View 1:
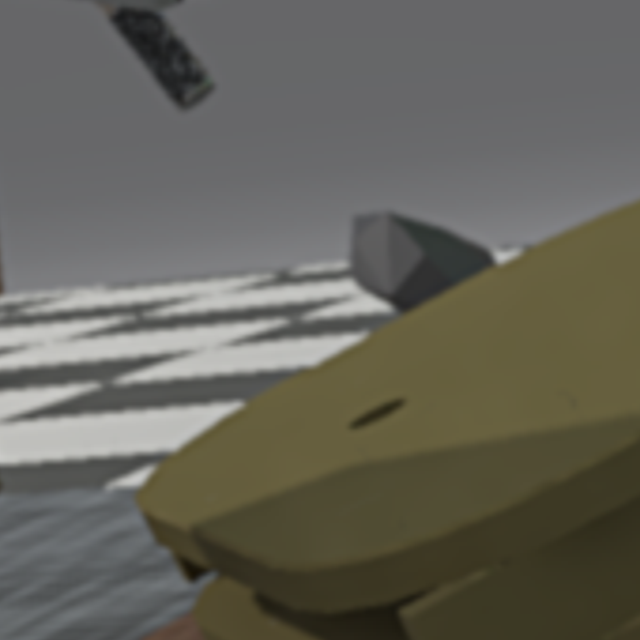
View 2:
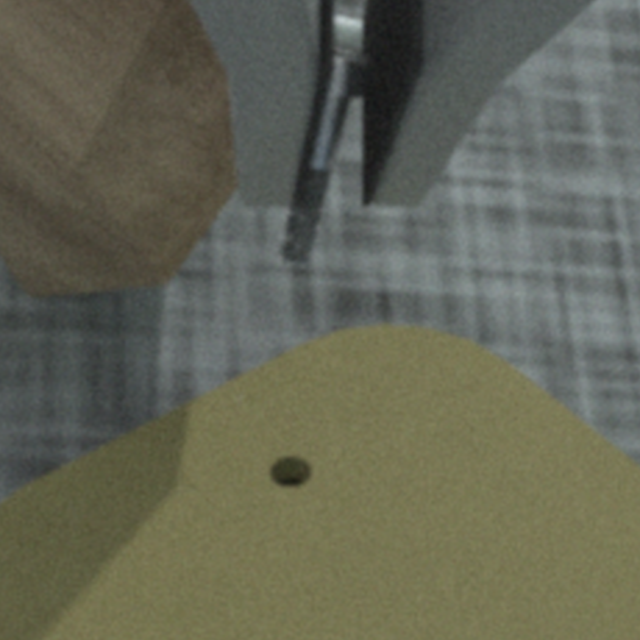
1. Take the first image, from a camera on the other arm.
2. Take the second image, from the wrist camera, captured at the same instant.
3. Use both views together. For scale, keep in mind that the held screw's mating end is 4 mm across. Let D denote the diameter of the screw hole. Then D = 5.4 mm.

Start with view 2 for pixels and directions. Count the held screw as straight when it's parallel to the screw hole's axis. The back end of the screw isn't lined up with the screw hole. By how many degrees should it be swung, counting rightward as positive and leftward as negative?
-12.4°
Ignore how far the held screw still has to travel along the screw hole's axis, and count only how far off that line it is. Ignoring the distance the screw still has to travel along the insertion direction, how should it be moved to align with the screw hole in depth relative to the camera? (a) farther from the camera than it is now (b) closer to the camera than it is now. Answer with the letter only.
b
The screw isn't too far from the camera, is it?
Yes, it is.
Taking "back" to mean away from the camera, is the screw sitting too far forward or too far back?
too far back
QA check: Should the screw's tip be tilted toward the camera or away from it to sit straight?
The tip should be tilted 18.1° away from the camera.
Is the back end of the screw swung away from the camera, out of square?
Yes
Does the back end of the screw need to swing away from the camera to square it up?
No
